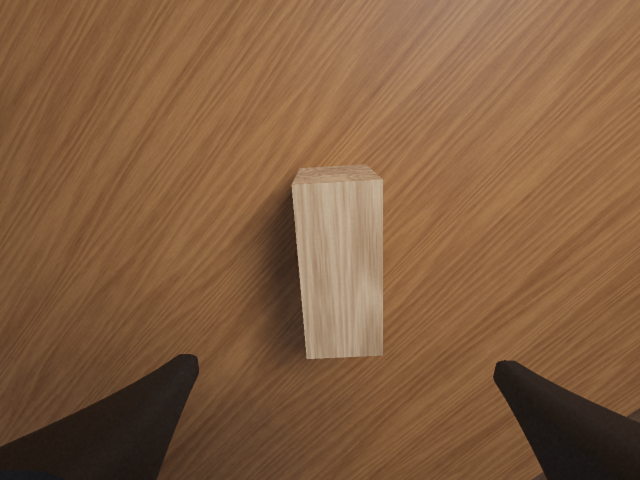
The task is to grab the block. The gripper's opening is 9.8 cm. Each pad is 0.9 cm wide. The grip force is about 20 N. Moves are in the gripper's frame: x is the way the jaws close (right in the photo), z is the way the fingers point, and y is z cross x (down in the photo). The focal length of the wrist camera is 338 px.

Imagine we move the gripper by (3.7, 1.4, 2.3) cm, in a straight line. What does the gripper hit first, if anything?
Nothing

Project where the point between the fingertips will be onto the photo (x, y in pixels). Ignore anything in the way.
(430, 359)
